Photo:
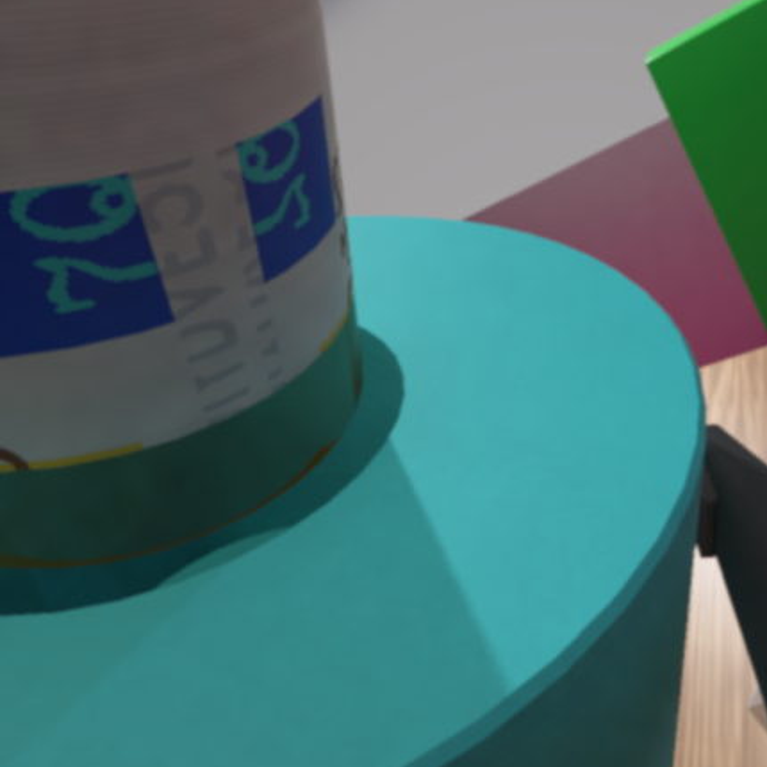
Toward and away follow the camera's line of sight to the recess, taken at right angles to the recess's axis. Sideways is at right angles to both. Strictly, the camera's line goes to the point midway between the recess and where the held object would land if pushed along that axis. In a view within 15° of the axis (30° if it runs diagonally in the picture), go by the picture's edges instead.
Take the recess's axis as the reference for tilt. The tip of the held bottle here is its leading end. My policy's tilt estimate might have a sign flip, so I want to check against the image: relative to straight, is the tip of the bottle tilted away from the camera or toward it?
The tip is tilted away from the camera.
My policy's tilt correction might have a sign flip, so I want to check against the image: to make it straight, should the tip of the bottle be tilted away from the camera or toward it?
The tip should be tilted toward the camera.
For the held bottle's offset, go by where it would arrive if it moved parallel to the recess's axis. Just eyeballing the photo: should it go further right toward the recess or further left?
It should go further right.
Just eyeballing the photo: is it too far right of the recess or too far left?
It's too far left.
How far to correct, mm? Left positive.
-0.6 mm
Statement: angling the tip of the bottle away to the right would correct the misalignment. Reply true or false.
true
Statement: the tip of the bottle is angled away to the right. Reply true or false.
false
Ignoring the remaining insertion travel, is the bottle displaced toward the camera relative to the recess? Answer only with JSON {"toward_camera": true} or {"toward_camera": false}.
{"toward_camera": true}
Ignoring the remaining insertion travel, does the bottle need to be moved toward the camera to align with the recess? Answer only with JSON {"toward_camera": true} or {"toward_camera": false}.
{"toward_camera": false}
